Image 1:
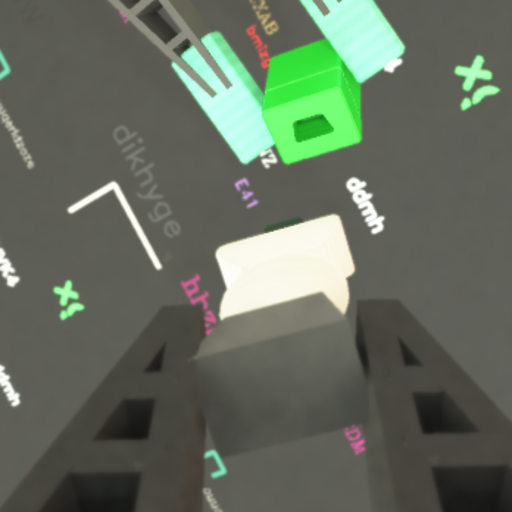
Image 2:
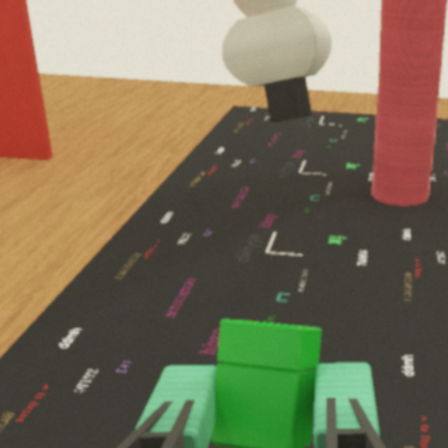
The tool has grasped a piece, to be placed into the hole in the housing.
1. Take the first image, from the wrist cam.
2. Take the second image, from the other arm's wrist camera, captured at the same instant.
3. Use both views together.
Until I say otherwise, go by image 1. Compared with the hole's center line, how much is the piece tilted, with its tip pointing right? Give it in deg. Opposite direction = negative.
-2
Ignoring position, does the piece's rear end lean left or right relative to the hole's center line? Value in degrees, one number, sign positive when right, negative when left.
2
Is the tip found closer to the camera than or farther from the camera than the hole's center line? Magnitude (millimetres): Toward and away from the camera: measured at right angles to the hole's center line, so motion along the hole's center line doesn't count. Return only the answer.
Closer, 3.1 mm
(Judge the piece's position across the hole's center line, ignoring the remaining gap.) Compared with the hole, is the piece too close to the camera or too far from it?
Too close
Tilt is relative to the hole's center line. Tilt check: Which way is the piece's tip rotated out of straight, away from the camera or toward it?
The tip is rotated 21° away from the camera.
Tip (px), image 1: (286, 234)
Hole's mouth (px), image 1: (311, 127)
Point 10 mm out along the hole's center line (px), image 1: (309, 155)
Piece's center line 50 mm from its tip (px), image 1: (281, 384)
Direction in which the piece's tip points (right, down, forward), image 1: [0.06, -0.30, 0.95]
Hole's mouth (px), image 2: (272, 323)
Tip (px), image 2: (289, 119)
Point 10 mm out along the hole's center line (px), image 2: (277, 272)
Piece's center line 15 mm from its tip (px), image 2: (274, 32)
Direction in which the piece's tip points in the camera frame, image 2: [0.16, 0.94, 0.30]
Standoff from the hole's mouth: 38.1 mm
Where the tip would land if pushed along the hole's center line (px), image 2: (271, 324)
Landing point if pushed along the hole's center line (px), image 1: (298, 112)
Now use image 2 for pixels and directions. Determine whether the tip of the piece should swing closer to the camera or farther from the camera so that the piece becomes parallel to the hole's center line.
Closer
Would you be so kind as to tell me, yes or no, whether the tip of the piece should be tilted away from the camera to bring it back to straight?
No
